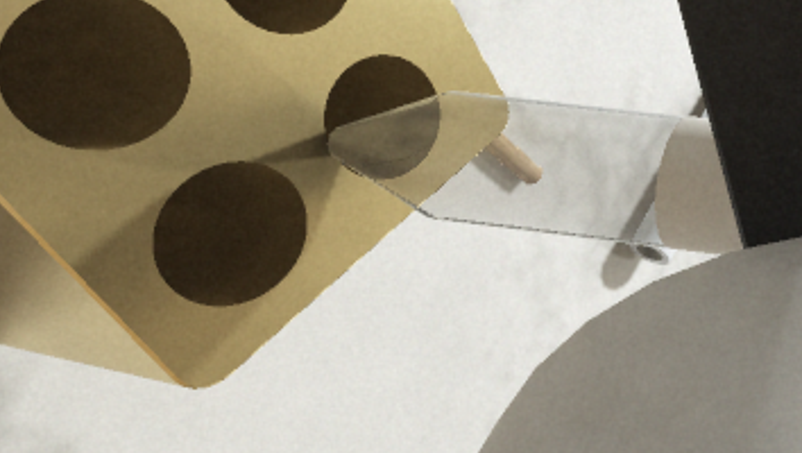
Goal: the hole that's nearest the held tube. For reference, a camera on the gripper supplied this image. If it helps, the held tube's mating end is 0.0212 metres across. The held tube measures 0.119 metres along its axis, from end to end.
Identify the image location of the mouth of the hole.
[385, 117]

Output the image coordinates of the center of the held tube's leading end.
[339, 142]

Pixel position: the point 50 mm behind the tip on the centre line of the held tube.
[628, 176]

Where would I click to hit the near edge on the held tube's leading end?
[328, 142]

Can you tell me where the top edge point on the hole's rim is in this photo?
[390, 55]

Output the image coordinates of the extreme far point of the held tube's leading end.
[350, 142]

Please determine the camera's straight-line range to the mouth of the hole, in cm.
19.4 cm

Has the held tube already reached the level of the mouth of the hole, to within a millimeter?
Yes

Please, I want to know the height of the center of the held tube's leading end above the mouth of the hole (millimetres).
1 mm

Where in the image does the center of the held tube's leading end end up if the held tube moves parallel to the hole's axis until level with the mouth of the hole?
[335, 141]

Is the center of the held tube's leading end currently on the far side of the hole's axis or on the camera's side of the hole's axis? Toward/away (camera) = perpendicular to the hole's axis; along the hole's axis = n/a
Camera's side

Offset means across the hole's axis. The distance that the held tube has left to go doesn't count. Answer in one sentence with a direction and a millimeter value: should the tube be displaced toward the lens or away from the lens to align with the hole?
It should be displaced 9 mm away from the lens.

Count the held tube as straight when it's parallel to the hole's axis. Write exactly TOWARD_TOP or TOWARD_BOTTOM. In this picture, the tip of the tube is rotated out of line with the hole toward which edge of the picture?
TOWARD_TOP

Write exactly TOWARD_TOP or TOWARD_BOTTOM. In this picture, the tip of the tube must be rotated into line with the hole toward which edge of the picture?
TOWARD_BOTTOM

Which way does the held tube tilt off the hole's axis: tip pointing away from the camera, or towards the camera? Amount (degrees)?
Towards, 18°
